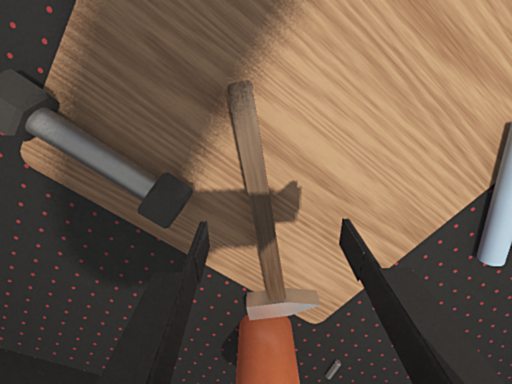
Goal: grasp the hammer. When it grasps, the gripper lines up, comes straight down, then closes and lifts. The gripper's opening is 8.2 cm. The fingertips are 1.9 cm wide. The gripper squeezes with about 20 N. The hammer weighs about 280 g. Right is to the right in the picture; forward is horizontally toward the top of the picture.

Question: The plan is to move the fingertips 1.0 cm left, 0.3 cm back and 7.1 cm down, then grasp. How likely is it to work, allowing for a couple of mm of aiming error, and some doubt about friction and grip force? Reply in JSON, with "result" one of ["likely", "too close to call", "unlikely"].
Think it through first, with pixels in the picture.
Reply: Open fingertips: (211, 190) and (304, 188)
Their height above the table: 2.4 cm
Way in: clear.
Between the pads: nothing. They close 0.8 cm short of it.
Answer: {"result": "unlikely"}

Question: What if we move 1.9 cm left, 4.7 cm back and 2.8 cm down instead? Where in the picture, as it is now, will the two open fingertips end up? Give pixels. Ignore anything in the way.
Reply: (194, 263) and (297, 261)

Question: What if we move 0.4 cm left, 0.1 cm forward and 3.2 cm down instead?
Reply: (210, 208) and (322, 206)

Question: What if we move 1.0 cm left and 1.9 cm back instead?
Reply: (196, 258) and (321, 256)

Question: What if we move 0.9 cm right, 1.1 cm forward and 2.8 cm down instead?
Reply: (227, 197) and (343, 195)
